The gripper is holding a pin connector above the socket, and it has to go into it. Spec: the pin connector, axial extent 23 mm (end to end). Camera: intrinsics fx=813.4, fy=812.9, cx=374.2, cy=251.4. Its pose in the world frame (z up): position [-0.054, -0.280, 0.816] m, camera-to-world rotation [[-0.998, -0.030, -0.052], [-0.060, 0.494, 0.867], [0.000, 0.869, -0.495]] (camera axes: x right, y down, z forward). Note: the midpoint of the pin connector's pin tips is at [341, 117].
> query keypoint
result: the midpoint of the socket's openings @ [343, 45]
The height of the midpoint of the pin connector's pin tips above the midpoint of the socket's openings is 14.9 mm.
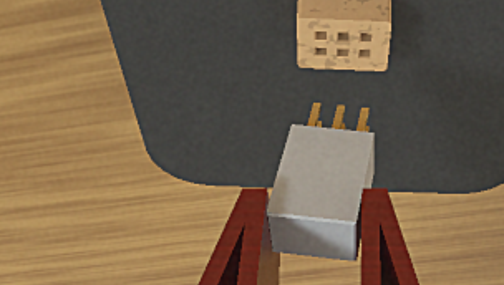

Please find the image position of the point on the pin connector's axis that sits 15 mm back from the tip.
[323, 191]

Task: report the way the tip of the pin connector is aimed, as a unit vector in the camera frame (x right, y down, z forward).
[0.14, -0.78, 0.62]

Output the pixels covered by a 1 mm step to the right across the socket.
6.4

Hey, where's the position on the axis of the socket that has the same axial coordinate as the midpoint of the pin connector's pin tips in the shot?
[341, 120]

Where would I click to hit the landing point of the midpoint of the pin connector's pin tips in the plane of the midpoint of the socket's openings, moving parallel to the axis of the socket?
[343, 41]

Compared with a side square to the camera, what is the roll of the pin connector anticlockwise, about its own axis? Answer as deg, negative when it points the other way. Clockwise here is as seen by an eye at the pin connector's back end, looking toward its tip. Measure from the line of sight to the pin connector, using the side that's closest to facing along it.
11

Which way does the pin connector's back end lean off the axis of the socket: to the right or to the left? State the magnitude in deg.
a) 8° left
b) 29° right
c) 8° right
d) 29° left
a

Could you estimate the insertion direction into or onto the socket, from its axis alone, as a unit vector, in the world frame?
[0.00, 0.00, -1.00]

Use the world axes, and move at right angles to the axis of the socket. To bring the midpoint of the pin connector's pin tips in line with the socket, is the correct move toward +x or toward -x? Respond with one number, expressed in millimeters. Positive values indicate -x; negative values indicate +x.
0.0

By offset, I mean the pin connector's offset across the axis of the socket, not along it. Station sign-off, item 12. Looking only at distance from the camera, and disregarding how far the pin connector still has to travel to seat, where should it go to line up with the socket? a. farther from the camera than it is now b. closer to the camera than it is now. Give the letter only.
a

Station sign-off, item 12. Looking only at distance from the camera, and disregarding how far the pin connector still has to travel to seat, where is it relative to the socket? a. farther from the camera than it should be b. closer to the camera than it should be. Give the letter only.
b

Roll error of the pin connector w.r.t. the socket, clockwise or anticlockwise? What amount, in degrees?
3° anticlockwise

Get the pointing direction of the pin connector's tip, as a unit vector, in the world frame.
[-0.15, 0.14, -0.98]

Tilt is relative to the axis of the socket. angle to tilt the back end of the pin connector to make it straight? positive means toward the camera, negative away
-8°

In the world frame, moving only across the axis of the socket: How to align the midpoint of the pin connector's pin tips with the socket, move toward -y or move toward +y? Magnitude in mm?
0.9 mm +y
